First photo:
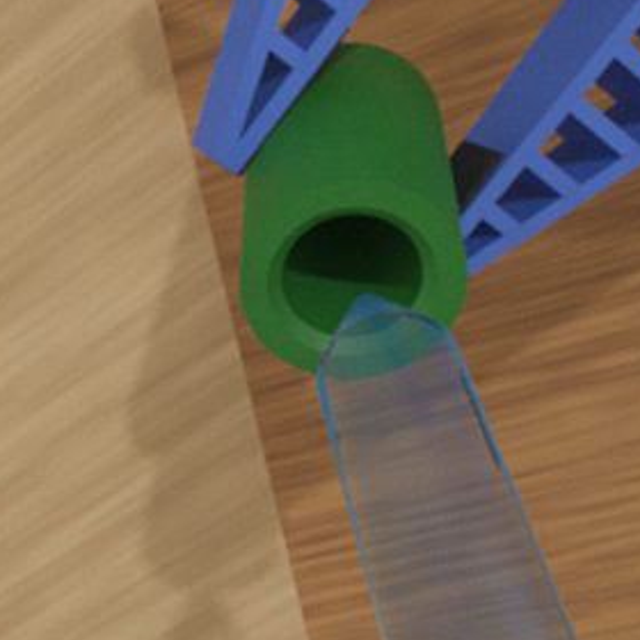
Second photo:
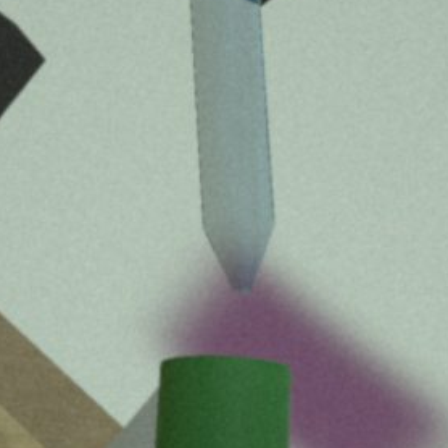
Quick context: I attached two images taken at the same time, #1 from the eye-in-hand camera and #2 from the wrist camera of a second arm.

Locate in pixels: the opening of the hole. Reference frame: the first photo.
(352, 283)
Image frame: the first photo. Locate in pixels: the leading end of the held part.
(366, 308)
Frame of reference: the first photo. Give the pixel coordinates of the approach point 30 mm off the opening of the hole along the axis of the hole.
(360, 443)
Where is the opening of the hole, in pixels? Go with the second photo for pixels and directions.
(225, 367)
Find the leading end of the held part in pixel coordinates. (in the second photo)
(242, 290)
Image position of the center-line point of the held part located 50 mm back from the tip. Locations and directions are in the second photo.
(226, 29)
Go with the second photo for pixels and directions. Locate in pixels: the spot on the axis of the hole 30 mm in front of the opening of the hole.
(233, 212)
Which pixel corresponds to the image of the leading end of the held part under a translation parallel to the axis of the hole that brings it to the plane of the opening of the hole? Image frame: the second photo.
(239, 364)
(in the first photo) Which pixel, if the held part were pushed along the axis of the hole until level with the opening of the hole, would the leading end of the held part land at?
(362, 244)
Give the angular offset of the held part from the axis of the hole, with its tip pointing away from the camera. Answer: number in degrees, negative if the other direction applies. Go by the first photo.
-1
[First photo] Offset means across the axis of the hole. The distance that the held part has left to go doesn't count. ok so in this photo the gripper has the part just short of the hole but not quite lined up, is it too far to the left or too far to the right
too far to the right
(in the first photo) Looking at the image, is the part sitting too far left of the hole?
No
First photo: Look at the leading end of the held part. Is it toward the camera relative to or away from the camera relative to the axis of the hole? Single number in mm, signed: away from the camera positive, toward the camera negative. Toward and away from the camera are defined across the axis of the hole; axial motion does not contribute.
-4.6
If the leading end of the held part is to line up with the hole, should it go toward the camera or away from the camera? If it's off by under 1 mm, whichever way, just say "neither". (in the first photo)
Away
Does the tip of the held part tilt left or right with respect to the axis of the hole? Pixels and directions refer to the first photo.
Left
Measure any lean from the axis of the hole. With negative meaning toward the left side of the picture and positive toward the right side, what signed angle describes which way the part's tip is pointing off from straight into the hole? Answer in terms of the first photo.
-7°
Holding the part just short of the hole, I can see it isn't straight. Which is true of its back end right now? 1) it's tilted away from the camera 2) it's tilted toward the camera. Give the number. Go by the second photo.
2
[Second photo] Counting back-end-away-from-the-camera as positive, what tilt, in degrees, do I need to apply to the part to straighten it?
5 degrees
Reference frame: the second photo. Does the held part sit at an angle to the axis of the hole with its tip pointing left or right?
Right
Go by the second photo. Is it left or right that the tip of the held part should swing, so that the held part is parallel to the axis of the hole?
Left
